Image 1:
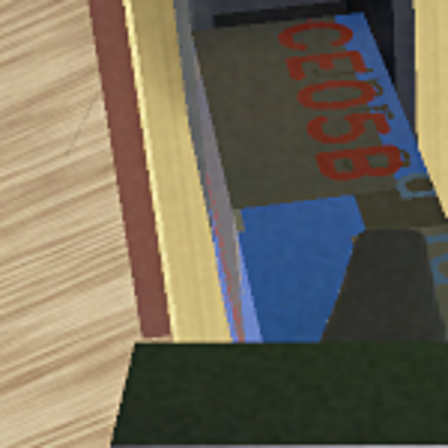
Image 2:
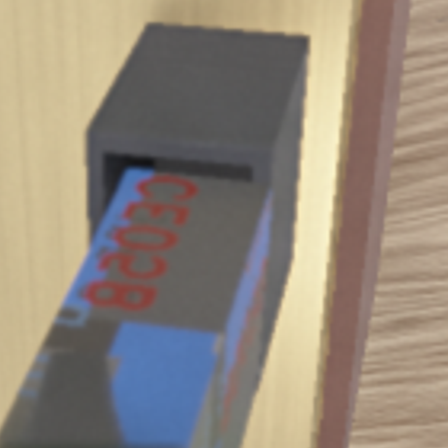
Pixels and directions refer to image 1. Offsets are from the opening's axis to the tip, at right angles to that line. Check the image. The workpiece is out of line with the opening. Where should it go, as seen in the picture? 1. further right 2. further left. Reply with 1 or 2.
1
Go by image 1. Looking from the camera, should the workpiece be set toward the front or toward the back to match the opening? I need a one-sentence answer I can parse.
It should be set toward the back.
